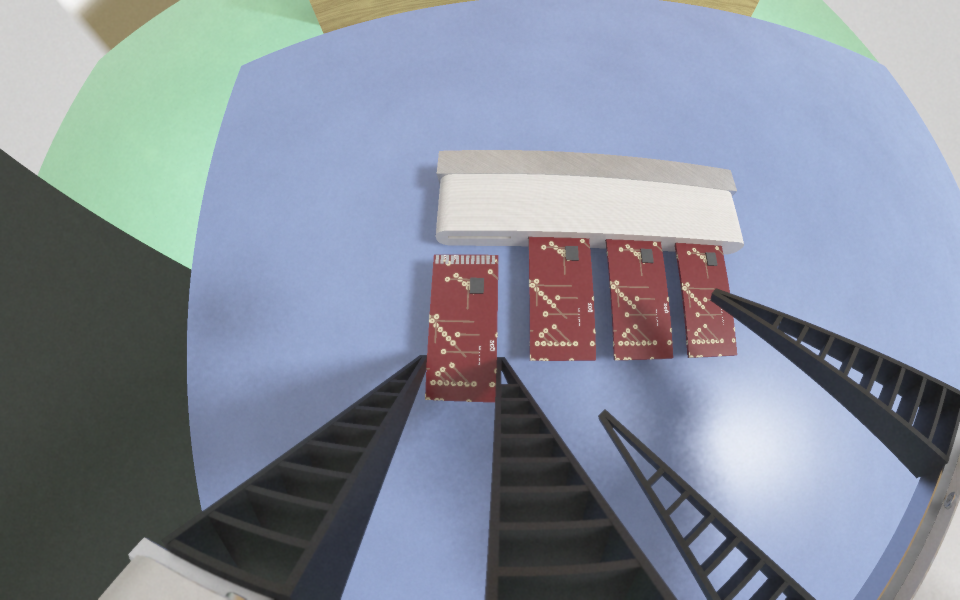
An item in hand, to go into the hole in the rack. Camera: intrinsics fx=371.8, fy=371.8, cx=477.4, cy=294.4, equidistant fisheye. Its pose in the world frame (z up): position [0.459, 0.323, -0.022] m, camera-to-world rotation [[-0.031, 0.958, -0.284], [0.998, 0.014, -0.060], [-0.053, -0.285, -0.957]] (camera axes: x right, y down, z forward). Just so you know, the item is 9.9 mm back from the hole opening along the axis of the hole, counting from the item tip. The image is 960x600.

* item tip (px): (466, 255)
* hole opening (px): (479, 237)
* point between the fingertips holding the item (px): (462, 361)
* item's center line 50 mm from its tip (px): (460, 384)
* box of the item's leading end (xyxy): [433, 254, 498, 256]
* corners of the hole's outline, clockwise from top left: (447, 236), (511, 236), (511, 238), (448, 238)
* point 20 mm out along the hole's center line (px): (477, 283)
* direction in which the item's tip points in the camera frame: [0.03, -0.96, 0.28]
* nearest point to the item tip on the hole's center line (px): (478, 259)
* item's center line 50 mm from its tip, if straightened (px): (460, 384)
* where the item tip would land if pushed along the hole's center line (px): (467, 232)

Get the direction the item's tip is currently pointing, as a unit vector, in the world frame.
[-1.00, 0.00, 0.00]

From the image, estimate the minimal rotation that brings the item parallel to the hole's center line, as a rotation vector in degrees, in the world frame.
[0, 0, 0]

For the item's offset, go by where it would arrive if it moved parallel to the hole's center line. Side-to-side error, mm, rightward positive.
-5.1 mm

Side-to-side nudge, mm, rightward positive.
5.1 mm

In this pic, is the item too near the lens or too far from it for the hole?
Too near

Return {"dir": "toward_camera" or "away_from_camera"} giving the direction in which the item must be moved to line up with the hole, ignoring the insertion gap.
{"dir": "away_from_camera"}

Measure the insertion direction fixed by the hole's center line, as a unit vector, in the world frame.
[-1.00, 0.00, 0.00]
